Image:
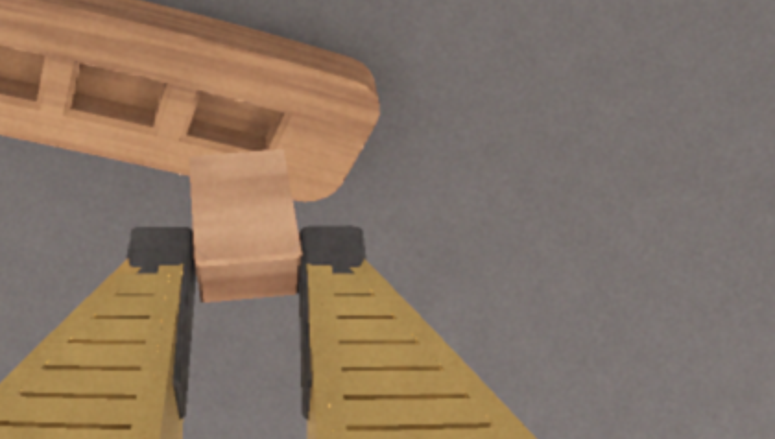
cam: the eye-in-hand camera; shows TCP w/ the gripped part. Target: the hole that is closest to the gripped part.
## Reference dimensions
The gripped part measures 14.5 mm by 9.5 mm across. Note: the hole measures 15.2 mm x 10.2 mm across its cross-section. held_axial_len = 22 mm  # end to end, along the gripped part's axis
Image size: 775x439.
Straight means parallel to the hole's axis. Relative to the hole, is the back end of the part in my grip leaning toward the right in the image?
Yes
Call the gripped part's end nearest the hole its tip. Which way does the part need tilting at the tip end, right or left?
Right
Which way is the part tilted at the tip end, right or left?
Left
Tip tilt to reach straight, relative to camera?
3° away from the camera.
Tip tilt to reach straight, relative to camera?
3° away from the camera.
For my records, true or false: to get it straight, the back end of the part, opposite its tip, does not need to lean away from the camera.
True
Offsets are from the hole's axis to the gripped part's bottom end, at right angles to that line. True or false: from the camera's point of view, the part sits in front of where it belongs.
True
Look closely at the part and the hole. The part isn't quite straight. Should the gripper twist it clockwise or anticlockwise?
clockwise
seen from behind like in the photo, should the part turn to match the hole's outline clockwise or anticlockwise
clockwise
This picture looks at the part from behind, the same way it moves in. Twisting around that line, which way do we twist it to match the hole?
Clockwise.
